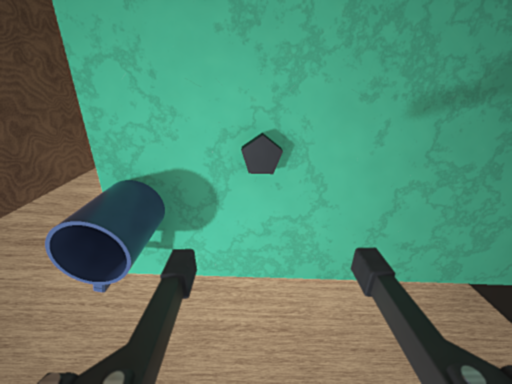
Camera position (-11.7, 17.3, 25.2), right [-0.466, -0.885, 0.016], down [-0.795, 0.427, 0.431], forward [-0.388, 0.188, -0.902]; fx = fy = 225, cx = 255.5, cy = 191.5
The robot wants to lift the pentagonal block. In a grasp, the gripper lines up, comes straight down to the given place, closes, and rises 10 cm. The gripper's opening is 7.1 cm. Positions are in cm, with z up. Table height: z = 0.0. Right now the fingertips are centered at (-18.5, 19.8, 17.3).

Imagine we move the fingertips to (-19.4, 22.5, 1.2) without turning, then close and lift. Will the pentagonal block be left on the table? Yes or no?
Yes
